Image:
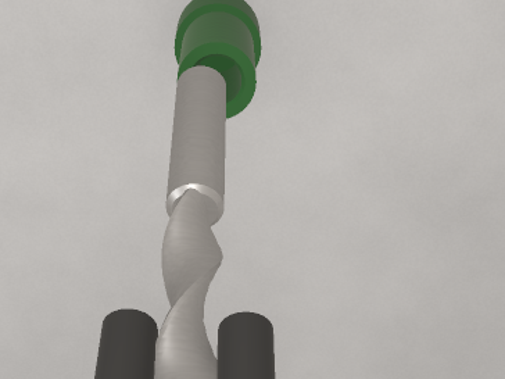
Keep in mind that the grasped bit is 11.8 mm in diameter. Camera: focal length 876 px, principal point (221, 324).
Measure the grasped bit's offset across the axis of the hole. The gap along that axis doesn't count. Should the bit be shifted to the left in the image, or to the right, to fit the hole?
It should be shifted to the right.
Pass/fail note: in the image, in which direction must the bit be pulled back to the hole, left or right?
Right
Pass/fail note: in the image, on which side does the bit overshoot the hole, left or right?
Left
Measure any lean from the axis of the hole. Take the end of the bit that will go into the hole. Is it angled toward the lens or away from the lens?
Toward the lens
